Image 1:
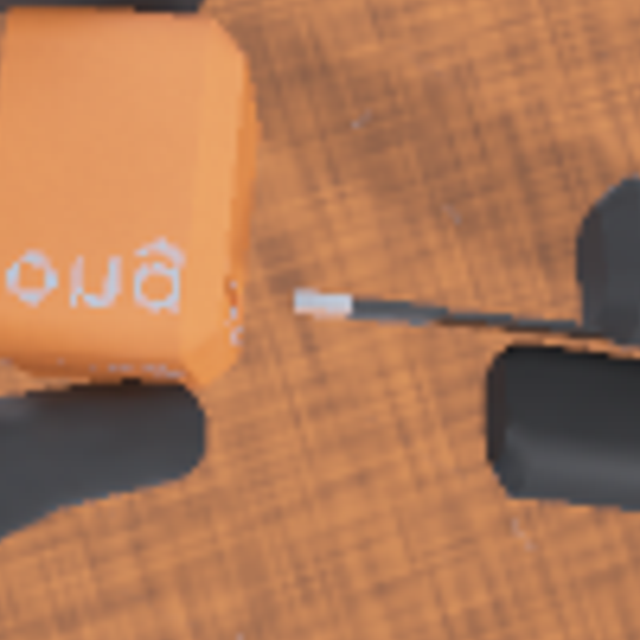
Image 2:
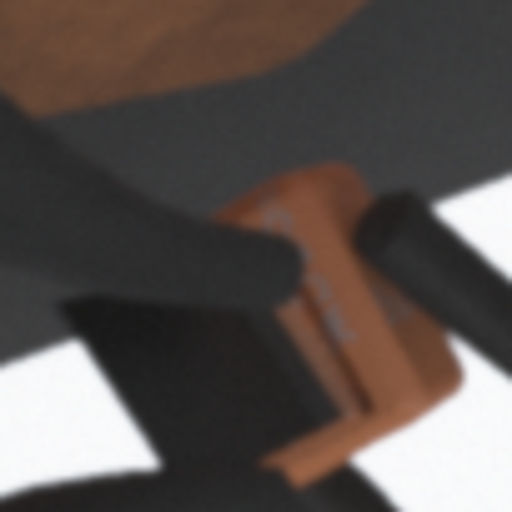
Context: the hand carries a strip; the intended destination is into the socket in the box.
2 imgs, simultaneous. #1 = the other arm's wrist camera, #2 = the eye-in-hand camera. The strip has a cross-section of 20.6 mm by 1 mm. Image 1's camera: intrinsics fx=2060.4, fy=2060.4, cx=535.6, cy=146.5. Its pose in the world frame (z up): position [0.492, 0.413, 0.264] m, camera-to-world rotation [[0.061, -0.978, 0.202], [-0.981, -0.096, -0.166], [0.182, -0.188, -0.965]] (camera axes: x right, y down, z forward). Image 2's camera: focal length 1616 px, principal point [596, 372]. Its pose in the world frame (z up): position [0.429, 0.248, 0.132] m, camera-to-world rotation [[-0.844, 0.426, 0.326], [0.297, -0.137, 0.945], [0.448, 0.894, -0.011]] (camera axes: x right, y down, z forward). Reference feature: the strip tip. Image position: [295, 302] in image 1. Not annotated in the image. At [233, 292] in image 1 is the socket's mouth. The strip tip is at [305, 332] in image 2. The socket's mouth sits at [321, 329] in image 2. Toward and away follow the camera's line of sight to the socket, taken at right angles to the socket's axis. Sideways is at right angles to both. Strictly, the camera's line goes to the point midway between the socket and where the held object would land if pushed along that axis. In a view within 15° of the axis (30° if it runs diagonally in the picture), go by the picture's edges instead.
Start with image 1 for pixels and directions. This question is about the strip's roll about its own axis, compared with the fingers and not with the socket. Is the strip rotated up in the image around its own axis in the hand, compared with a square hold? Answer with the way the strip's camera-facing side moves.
No
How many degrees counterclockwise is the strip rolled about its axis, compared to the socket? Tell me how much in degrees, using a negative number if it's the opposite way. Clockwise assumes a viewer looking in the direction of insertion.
5
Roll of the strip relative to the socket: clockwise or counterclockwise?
Counterclockwise
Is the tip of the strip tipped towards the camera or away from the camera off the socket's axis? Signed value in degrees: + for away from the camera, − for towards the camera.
-1
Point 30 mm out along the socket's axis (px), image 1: [636, 321]
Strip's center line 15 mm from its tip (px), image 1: [496, 322]
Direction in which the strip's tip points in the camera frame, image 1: [-0.99, -0.11, -0.10]
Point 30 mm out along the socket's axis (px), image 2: [187, 388]
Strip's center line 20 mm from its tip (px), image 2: [218, 365]
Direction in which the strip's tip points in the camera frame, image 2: [0.25, -0.18, 0.95]
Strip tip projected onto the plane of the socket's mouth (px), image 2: [322, 325]
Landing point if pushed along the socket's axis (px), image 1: [233, 298]
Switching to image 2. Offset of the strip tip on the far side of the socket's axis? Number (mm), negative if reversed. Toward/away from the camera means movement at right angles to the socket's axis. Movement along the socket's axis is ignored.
-0.4
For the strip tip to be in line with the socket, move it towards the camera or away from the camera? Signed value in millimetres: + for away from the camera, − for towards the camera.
0.4
